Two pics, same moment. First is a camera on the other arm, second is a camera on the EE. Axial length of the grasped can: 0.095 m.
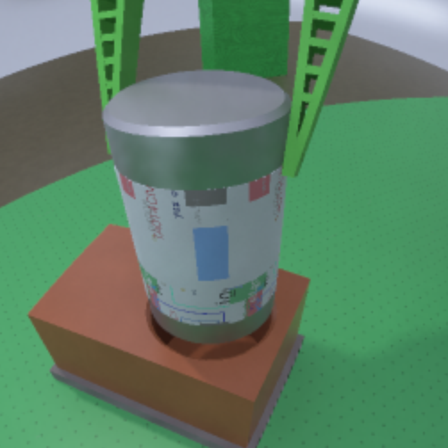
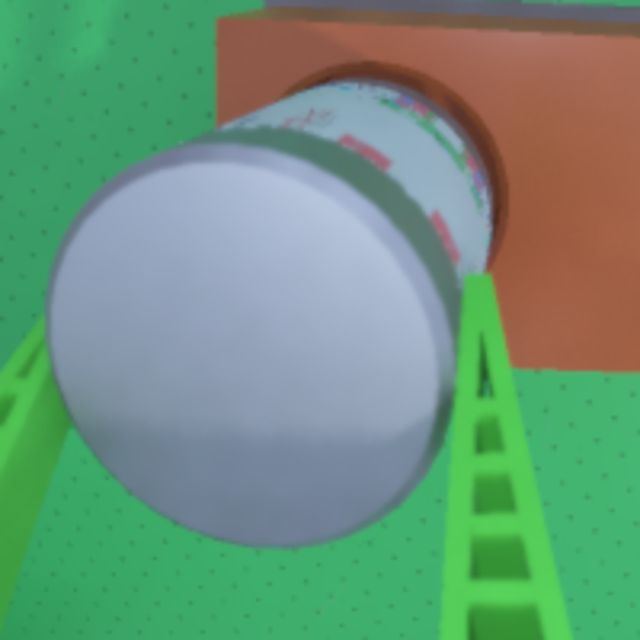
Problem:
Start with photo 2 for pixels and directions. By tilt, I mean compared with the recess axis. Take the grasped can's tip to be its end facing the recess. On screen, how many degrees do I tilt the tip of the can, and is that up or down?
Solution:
2°, up
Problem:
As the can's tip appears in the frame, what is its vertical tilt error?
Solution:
Tip tilted down
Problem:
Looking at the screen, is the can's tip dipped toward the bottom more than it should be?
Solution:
Yes
